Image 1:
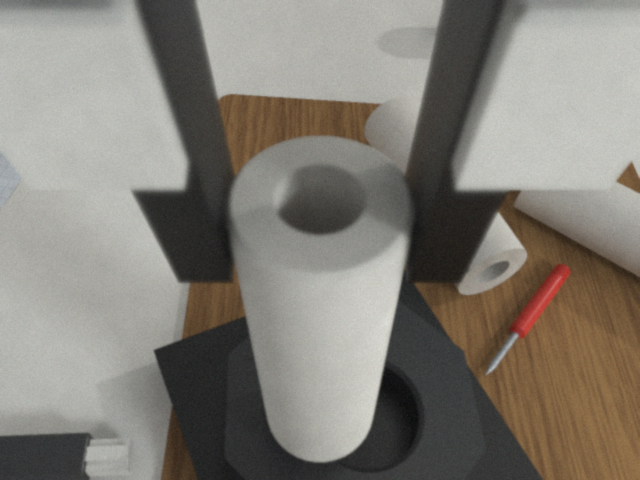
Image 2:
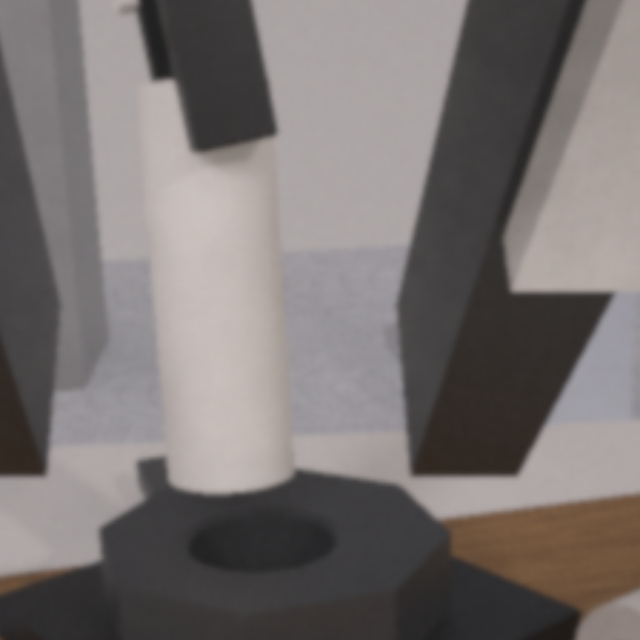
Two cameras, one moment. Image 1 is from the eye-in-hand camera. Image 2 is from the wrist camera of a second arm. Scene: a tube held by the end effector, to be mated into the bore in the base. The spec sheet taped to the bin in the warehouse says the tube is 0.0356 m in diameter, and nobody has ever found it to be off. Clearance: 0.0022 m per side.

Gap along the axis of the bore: 13 mm
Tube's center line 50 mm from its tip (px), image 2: [218, 298]

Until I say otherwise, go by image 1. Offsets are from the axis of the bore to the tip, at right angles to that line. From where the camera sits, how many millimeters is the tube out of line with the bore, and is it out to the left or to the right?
15 mm, to the left

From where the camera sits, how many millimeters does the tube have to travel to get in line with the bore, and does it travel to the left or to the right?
15 mm, to the right
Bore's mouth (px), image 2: [261, 537]
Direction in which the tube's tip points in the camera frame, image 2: [0.07, 0.98, 0.20]
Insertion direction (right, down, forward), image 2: [0.06, 0.96, 0.29]
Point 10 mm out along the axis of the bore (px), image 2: [259, 503]
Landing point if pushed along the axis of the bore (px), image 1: [316, 420]
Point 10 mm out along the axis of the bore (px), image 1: [369, 399]
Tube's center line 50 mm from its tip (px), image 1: [320, 339]

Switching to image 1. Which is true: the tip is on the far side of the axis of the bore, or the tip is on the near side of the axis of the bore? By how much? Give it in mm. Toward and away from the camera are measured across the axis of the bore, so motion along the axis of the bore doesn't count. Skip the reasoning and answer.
Near side, 10 mm

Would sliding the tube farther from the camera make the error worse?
No
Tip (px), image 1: [320, 407]
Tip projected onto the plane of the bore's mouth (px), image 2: [234, 515]

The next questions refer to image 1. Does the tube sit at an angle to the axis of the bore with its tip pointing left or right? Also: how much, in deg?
Right, 5 deg

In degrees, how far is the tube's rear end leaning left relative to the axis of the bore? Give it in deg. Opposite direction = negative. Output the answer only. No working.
5
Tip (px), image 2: [231, 473]
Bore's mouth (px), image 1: [365, 410]
